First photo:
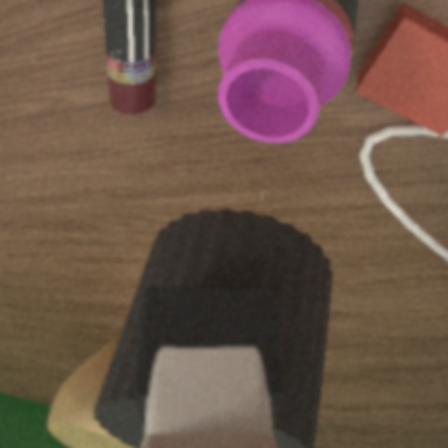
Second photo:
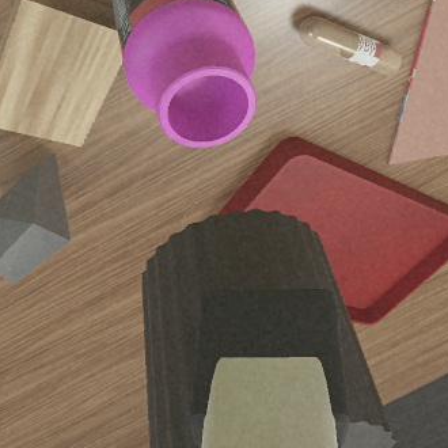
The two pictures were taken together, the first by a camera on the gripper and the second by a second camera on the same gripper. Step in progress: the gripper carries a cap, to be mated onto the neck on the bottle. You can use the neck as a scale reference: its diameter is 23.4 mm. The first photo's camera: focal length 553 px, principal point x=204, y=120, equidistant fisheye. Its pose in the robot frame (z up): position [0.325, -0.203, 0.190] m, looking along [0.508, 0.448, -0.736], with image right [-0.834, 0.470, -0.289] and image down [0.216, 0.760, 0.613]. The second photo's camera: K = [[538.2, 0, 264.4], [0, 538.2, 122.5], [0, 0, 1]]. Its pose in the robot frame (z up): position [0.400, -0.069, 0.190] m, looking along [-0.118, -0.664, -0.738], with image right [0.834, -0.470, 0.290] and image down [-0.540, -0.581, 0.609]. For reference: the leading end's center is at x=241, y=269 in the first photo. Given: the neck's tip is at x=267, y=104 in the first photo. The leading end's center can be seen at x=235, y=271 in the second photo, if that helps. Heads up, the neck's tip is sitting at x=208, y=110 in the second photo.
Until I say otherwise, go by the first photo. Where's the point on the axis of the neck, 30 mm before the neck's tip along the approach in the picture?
x=233, y=199

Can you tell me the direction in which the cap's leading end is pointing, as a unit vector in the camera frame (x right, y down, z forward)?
[0.21, -0.62, 0.75]

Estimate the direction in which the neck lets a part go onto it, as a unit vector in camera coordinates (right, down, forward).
[0.29, -0.61, 0.74]

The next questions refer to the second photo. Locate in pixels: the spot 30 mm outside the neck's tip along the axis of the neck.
x=242, y=203

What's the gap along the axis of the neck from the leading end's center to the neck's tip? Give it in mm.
44.7 mm

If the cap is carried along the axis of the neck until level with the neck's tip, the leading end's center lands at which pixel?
x=186, y=113

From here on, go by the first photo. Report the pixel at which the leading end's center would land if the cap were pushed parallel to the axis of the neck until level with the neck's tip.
x=289, y=109

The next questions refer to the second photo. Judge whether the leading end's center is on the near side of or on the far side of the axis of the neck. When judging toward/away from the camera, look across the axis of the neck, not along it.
Near side

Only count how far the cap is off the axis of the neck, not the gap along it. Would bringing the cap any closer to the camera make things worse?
Yes

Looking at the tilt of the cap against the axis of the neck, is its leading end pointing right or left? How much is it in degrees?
Right, 4°

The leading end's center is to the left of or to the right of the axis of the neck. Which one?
Left

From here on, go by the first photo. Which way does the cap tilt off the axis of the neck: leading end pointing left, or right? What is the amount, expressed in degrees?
Left, 4°
